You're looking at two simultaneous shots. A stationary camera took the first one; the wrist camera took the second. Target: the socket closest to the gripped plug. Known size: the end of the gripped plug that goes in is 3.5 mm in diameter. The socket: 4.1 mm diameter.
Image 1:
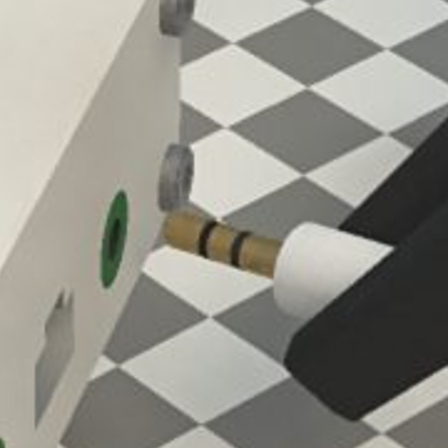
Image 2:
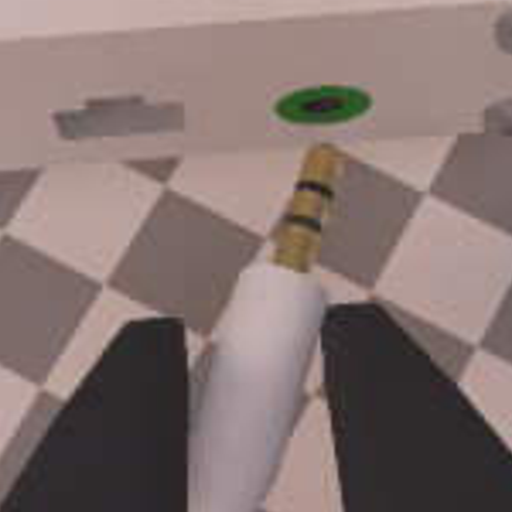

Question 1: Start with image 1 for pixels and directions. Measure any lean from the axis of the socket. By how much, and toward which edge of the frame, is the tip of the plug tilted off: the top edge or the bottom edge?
7° toward the top edge
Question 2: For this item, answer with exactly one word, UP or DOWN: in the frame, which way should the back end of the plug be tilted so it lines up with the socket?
UP
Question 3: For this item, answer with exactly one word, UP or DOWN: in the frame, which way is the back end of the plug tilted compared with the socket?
DOWN
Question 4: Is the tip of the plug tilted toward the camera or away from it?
away
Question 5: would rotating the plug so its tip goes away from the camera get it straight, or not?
no
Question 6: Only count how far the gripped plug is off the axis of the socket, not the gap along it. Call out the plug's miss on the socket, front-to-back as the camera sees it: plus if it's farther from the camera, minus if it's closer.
-1.4 mm
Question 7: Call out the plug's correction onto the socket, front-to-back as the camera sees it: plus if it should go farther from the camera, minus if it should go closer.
+1.4 mm
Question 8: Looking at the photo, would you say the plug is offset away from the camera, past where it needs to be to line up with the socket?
No
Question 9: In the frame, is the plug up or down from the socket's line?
It's up from the line in the frame.
